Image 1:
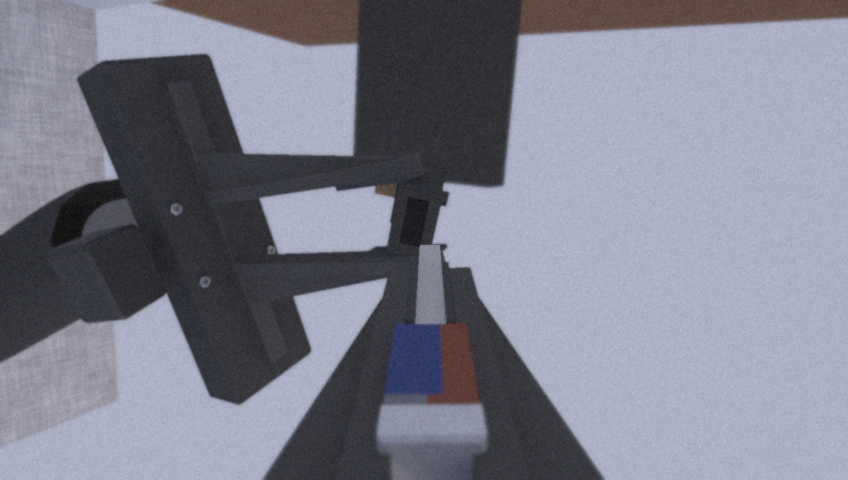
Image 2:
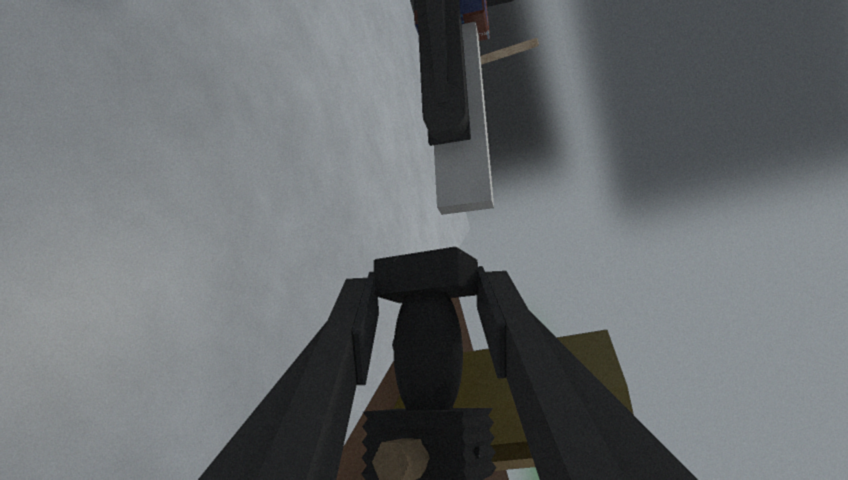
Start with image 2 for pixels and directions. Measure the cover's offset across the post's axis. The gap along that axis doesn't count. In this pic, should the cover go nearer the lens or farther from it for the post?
Farther
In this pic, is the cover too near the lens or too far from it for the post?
Too near
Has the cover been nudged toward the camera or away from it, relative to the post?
Toward it
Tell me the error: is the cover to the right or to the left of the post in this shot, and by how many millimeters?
To the left, 10.7 millimeters
